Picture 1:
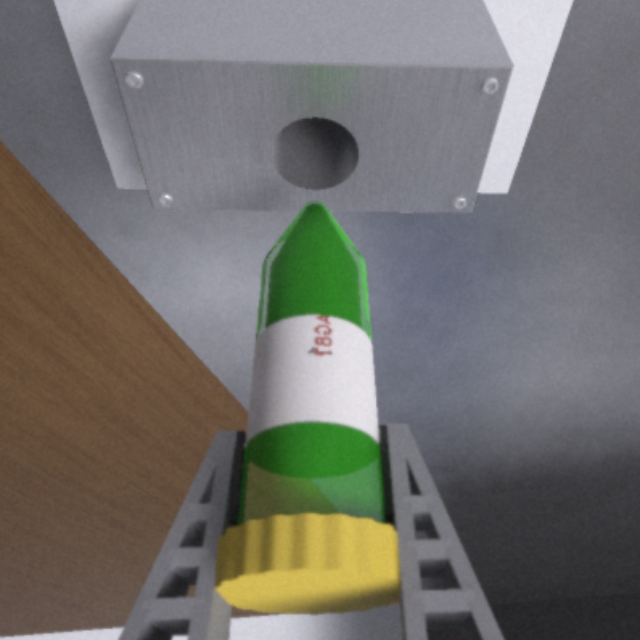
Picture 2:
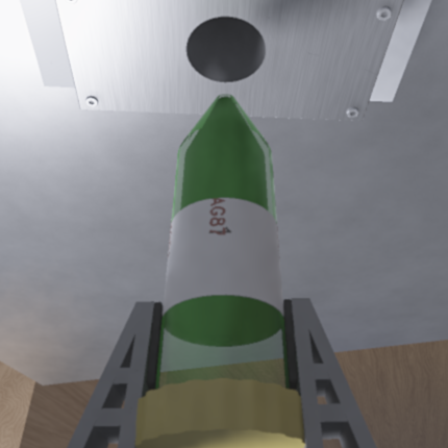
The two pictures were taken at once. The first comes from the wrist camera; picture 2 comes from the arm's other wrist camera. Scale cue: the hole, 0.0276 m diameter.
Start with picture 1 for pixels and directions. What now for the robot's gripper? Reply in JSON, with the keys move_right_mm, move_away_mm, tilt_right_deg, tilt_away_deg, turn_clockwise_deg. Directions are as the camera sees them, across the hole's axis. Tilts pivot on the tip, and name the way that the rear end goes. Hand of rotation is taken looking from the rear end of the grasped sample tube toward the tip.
{"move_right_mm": 0.0, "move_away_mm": 0.3, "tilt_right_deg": 0, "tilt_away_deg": 0, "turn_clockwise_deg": 0}
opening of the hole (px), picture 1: (315, 155)
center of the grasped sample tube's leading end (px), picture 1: (314, 209)
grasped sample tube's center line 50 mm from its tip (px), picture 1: (313, 357)
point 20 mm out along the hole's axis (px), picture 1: (314, 197)
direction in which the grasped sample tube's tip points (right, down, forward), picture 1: [-0.01, -0.75, 0.66]
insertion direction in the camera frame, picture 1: [-0.01, -0.75, 0.66]
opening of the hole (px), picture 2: (225, 51)
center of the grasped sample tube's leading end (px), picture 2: (225, 101)
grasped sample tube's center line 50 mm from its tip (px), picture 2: (224, 236)
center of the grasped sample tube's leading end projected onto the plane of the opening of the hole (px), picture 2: (225, 52)
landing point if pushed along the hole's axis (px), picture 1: (315, 155)

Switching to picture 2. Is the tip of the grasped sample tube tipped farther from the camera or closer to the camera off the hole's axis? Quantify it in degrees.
0.0 degrees
